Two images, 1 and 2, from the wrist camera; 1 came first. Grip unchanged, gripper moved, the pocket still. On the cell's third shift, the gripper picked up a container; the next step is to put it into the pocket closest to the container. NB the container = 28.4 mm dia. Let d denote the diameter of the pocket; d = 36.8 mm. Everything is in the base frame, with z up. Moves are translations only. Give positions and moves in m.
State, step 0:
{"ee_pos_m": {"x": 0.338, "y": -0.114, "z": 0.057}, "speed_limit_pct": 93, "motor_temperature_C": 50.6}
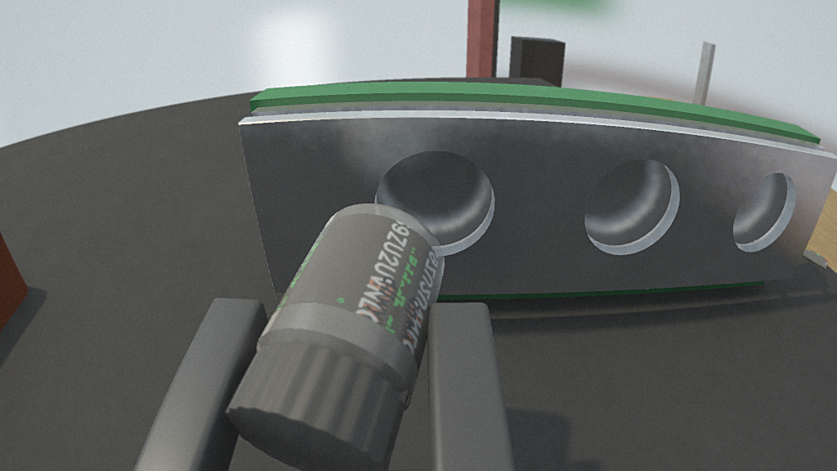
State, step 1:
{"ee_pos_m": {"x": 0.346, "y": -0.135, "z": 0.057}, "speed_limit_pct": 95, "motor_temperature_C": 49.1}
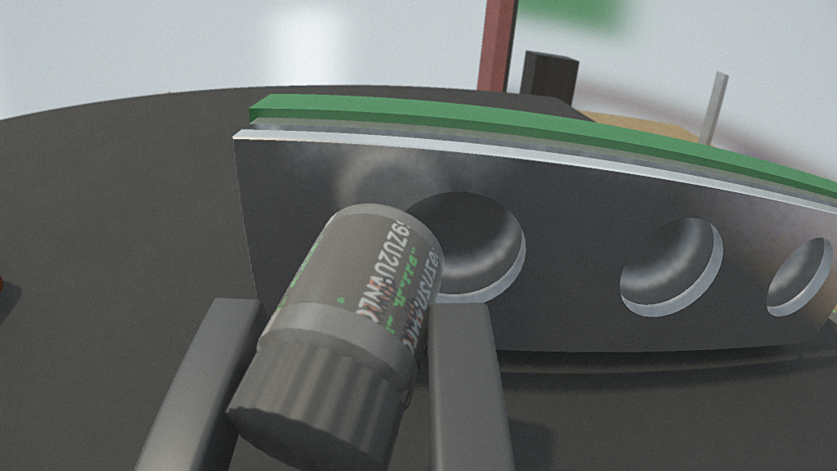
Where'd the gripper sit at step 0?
{"x": 0.338, "y": -0.114, "z": 0.057}
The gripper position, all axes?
{"x": 0.346, "y": -0.135, "z": 0.057}
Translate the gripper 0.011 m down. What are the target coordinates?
{"x": 0.346, "y": -0.135, "z": 0.046}
